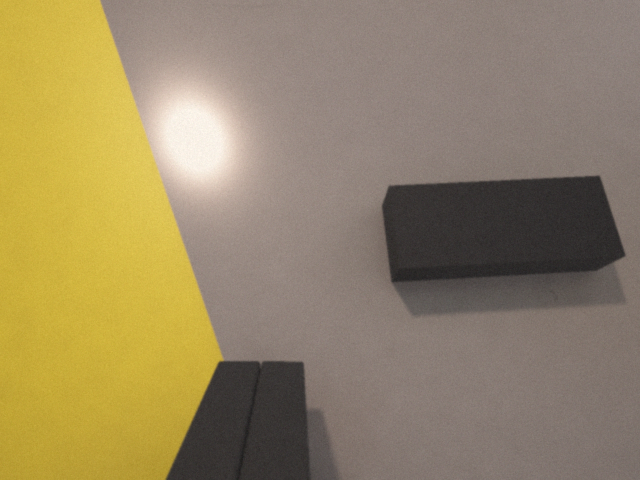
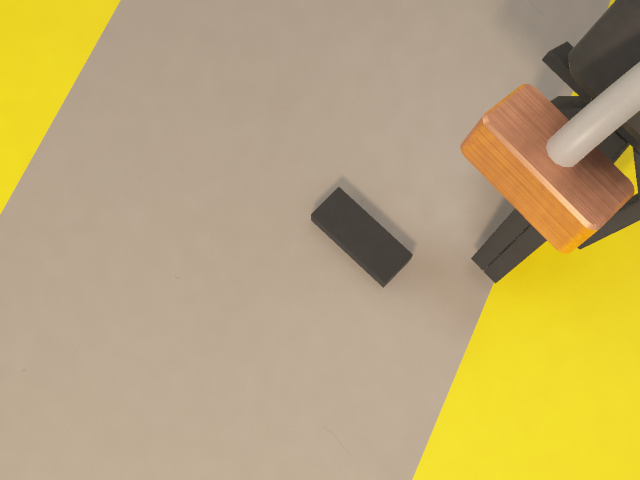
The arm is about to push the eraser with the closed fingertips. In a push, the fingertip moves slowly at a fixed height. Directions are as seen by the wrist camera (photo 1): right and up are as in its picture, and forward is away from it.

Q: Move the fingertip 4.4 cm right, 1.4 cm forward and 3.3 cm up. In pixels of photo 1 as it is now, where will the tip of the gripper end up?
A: (454, 238)

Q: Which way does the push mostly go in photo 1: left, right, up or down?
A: right

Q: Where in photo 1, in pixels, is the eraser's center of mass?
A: (495, 229)

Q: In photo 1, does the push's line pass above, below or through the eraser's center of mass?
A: Above it

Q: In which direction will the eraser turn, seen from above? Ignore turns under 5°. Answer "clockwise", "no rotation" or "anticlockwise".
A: clockwise

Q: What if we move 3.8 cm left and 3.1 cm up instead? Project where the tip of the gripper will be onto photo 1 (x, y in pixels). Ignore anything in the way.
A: (81, 246)

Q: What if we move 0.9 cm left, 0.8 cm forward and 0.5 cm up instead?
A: (225, 363)
